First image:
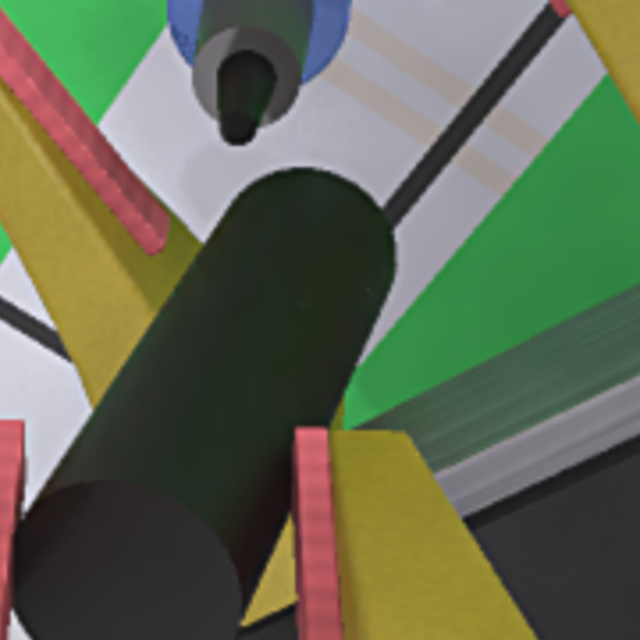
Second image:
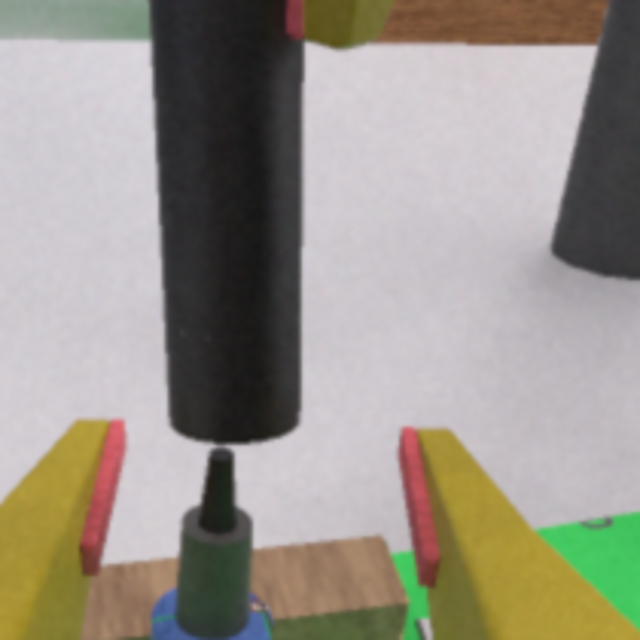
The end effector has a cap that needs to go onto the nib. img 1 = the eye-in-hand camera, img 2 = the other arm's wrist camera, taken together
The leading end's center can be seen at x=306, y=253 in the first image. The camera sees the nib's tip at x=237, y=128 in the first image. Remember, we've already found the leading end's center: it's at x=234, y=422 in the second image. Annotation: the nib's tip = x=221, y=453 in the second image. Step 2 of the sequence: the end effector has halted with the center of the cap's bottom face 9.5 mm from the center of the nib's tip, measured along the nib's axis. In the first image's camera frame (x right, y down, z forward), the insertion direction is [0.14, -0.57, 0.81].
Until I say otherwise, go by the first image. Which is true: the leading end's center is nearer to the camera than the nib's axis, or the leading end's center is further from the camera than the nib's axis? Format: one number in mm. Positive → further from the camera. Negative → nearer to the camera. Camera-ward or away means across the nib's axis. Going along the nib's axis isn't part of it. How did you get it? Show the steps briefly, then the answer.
The first image: leading end at x=306, y=253, nib at x=237, y=128
The second image: leading end at x=234, y=422, nib at x=221, y=453
Let g be the gap along the axis, d the offset away from the first image's camera, and s the offset to the right in the first image
s ≈ 6.9 mm
In the first image it looks 8.9 mm out along the axis: 0.41 g + 0.91 d - 0.04 s = 8.9
In the second image it looks 3.5 mm out along the axis: 0.86 g - 0.38 d - 0.34 s = 3.5
Solving: g = 9.4 mm, d = 5.9 mm
Answer: 5.9
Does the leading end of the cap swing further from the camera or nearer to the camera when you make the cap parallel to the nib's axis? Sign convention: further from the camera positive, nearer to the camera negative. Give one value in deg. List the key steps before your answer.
Leading end at x=306, y=253
50 mm back along its center line: x=145, y=546
If it were straight, that would be at x=272, y=617
The difference has a component of 46.7 px nearer to the camera
At about 13.01 px/mm, that's 46.7 / 13.01 = 3.6 mm
Its back end leans asin(3.6 / 50) = 4° that way, so its leading end points further from the camera
Answer: -4
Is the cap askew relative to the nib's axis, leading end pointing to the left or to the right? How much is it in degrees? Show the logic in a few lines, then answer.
Leading end at x=306, y=253
50 mm back along its center line: x=145, y=546
If it were straight, that would be at x=272, y=617
The difference has a component of 134.6 px to the left
At about 16.06 px/mm, that's 134.6 / 16.06 = 8.4 mm
Its back end leans asin(8.4 / 50) = 10° that way, so its leading end points to the right
Answer: right, 10 degrees
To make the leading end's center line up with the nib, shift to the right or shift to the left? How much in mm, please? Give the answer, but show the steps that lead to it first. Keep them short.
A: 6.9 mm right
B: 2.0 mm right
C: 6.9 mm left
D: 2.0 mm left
Leading end at x=306, y=253, nib at x=237, y=128
Gap along the axis ≈ 9.5 mm
Pushed straight on, it lands at x=311, y=202
Its miss has a component of 82.8 px to the right
Scale that way ≈ 11.95 px/mm
Offset = 82.8 / 11.95 = 6.9 mm
Answer: C
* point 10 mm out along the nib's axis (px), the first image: x=229, y=180
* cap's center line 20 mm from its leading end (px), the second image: x=231, y=241
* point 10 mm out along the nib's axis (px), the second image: x=225, y=381
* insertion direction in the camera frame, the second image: [-0.05, 0.84, 0.54]
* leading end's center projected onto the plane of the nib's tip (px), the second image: x=230, y=493
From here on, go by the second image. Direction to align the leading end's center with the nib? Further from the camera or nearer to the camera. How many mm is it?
further, 9.0 mm
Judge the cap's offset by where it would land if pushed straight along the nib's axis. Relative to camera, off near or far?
Near
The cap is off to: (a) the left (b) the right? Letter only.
b
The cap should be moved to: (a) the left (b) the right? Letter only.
a
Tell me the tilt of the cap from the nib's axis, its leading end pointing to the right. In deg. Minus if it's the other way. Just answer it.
5
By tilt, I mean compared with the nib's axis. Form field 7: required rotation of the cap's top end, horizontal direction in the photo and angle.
Right, 5°
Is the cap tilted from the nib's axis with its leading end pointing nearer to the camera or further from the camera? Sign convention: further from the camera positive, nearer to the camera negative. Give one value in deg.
-9
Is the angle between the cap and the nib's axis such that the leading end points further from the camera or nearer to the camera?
nearer
